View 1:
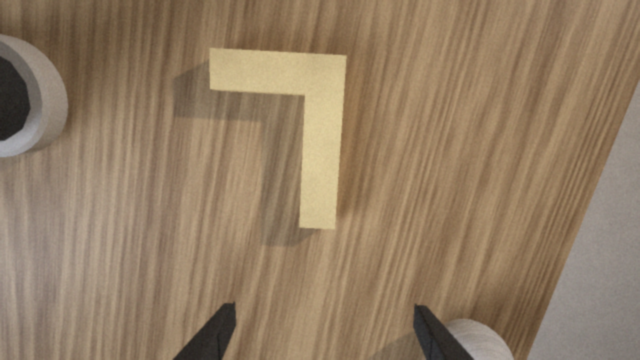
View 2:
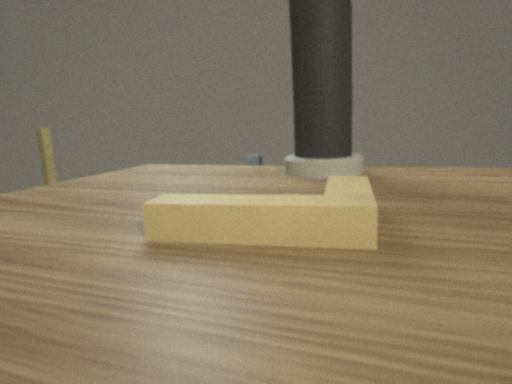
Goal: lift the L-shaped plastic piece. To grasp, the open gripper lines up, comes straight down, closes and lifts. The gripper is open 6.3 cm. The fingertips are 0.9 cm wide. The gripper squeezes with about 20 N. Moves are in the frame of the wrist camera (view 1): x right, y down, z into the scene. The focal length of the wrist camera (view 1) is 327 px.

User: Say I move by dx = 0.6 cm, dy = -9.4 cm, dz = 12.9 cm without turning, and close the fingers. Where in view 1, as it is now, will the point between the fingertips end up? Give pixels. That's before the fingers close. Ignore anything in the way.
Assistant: (329, 117)

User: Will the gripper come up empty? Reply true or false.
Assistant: false

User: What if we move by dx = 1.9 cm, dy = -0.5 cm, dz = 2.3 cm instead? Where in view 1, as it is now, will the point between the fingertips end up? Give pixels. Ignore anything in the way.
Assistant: (367, 279)

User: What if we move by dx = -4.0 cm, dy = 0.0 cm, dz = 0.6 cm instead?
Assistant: (216, 307)
